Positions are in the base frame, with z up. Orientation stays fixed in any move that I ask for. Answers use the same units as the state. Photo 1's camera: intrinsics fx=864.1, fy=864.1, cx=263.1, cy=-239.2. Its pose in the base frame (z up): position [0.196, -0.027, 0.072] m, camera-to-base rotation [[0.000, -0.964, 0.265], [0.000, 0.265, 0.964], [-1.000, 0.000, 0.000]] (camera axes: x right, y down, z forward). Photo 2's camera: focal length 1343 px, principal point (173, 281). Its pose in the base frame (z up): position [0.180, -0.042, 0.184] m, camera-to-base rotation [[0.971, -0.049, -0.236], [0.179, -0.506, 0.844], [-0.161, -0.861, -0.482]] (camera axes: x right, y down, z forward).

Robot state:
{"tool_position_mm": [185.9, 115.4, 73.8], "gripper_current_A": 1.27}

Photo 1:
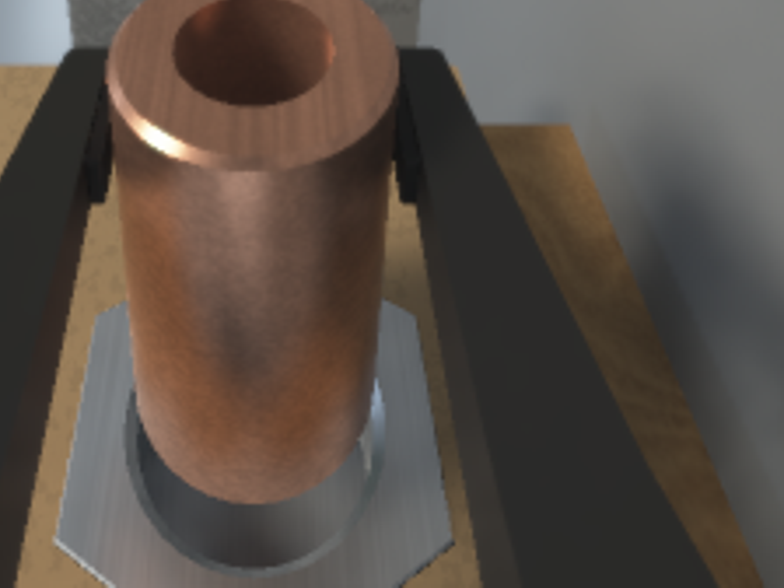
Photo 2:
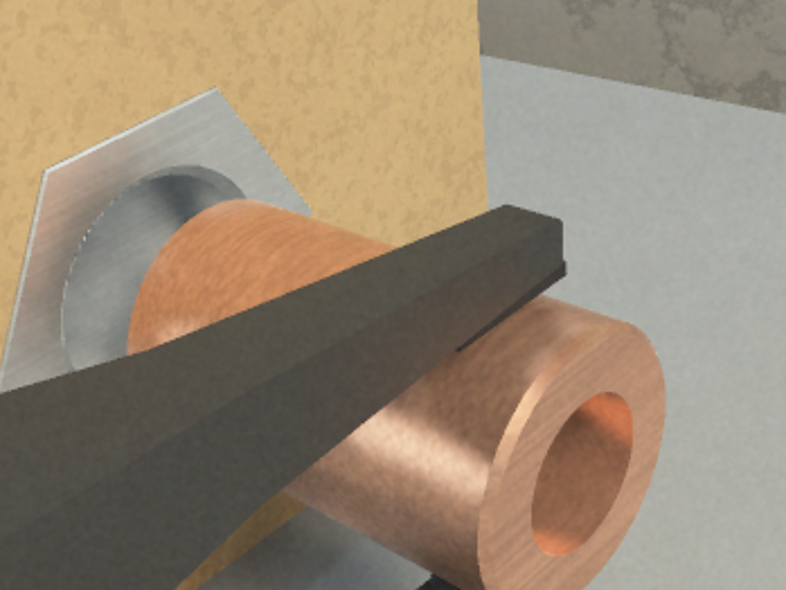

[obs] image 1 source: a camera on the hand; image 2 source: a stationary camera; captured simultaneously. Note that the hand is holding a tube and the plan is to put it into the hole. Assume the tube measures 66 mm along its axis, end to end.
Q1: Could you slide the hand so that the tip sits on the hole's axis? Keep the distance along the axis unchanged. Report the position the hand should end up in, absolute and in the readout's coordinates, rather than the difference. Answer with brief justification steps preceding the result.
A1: Now at [185.9, 115.4, 73.8]
Move by [-0.1, -0.1, 0.0]
x: 185.9 - 0.1 = 185.8
y: 115.4 - 0.1 = 115.3
z: 73.8 + 0.0 = 73.8
Answer: [185.8, 115.3, 73.8]
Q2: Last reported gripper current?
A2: 1.27 A
